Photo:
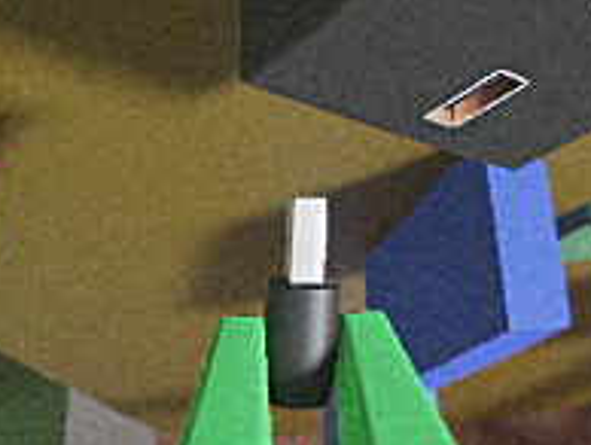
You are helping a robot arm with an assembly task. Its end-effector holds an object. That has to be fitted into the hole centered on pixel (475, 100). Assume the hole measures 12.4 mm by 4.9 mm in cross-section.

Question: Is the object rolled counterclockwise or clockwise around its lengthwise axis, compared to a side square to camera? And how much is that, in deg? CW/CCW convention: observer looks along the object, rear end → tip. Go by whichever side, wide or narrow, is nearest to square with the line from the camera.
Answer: clockwise, 5°
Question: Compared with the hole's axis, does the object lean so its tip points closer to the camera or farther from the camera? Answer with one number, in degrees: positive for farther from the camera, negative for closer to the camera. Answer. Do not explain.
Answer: -21
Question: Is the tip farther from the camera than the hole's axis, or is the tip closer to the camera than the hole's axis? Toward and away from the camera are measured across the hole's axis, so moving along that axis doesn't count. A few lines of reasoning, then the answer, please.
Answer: Tip at (306, 199), hole at (475, 100)
Gap along the axis ≈ 3.2 mm
Pushed straight in, it lands at (305, 179)
Its miss has a component of 58.7 px farther from the camera
Scale that way ≈ 3.23 px/mm
Offset = 58.7 / 3.23 = 18.2 mm
So: farther
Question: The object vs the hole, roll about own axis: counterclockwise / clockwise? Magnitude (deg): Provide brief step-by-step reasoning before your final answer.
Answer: Across its tip, its midline runs from (290, 198) to (321, 199)
Matched to the hole, that would run from (293, 198) to (318, 199)
So it's rolled about 32° counterclockwise
So: counterclockwise, 32°
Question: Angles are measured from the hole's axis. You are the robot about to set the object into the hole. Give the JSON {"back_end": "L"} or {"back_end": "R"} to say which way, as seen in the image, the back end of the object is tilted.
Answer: {"back_end": "L"}
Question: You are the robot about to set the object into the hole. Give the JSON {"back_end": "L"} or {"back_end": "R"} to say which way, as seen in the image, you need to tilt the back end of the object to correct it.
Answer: {"back_end": "R"}
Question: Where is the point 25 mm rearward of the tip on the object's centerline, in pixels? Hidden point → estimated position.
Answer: (298, 366)
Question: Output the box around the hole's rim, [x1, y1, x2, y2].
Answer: [428, 71, 525, 125]
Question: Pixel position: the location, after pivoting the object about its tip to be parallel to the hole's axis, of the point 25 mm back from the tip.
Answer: (310, 367)
